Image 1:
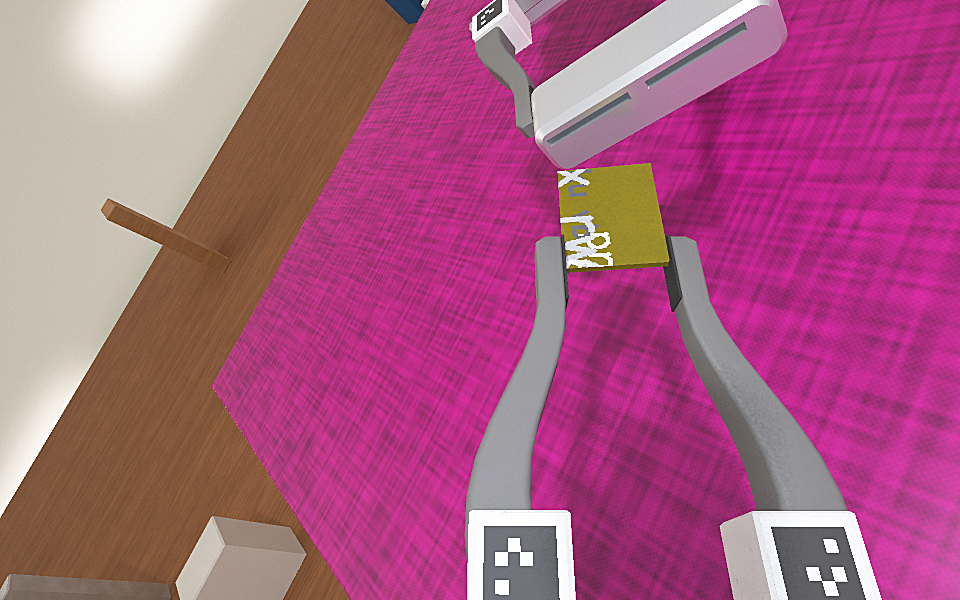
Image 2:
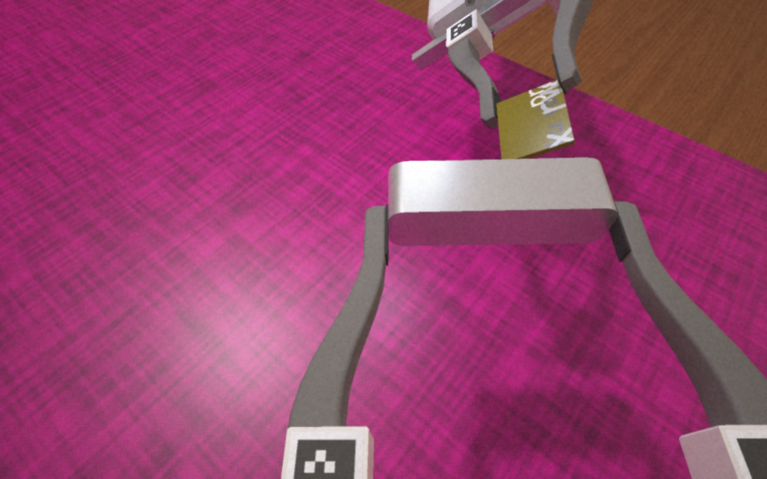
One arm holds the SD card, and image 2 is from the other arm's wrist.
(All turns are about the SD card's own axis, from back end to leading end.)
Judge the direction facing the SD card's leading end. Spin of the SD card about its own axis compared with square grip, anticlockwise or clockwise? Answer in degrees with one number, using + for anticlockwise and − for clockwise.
-8
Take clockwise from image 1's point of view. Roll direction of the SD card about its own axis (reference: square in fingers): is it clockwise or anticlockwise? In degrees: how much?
8° anticlockwise
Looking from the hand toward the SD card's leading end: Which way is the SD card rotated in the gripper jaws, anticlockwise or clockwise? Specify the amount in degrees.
8° anticlockwise
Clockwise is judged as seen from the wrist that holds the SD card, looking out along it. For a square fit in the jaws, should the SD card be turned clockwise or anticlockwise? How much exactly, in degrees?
8° clockwise
